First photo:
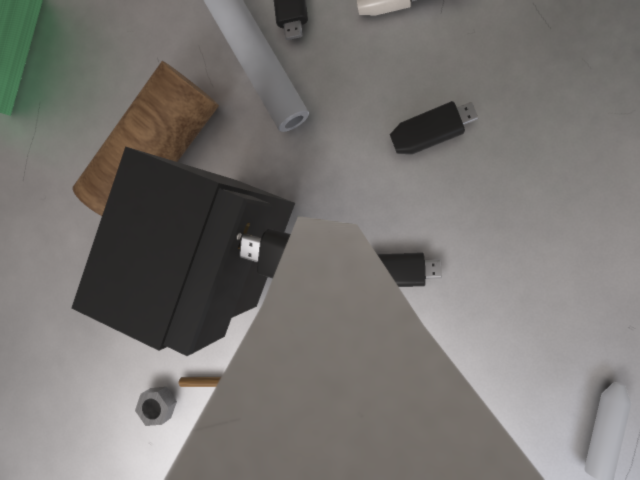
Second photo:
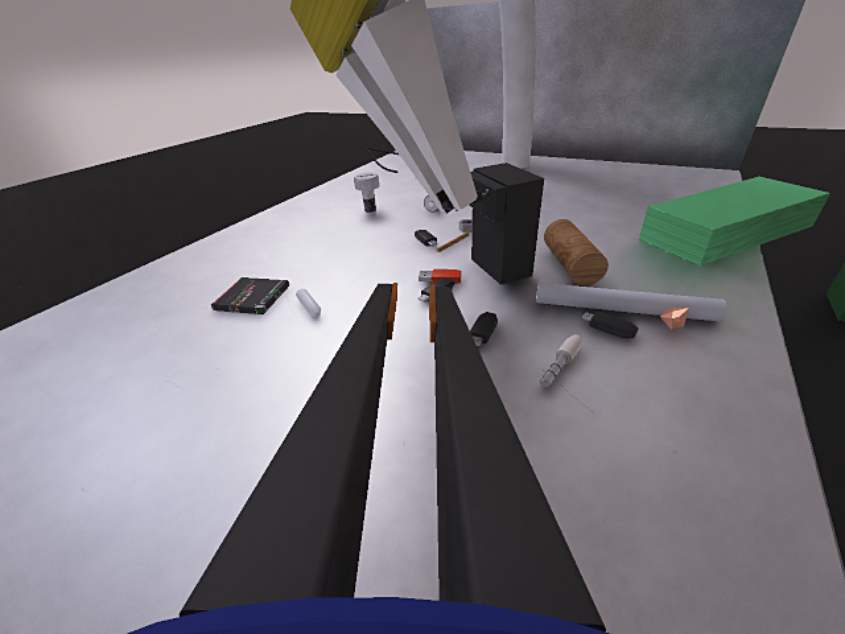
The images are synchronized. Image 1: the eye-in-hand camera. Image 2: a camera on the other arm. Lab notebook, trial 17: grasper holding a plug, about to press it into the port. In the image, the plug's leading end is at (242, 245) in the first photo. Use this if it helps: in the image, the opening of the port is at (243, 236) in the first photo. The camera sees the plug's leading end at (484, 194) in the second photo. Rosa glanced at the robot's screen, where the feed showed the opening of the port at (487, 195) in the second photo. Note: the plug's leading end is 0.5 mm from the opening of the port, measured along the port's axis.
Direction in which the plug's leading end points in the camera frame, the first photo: [-0.95, -0.26, 0.18]
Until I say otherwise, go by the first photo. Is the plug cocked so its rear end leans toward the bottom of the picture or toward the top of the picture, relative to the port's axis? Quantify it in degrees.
7° up
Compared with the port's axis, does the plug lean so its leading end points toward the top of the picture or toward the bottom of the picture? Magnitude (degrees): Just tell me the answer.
7° down
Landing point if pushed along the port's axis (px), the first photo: (240, 244)
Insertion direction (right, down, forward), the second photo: [0.92, -0.26, 0.28]
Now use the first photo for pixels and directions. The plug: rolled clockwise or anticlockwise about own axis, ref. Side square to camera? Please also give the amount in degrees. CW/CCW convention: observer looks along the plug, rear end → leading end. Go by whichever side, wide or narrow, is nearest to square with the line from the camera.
30° anticlockwise
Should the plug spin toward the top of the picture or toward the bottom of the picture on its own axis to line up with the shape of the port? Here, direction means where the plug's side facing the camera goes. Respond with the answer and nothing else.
Up
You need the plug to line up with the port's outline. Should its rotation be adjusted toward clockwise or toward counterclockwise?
It should be adjusted toward clockwise.
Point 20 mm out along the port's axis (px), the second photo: (464, 200)
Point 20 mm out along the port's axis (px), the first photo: (302, 260)
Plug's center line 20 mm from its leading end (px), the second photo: (463, 200)
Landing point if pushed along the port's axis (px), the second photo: (485, 194)
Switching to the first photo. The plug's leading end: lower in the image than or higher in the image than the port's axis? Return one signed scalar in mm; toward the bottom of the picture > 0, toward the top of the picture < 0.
2.8
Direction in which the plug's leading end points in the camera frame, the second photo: [0.87, -0.33, 0.36]
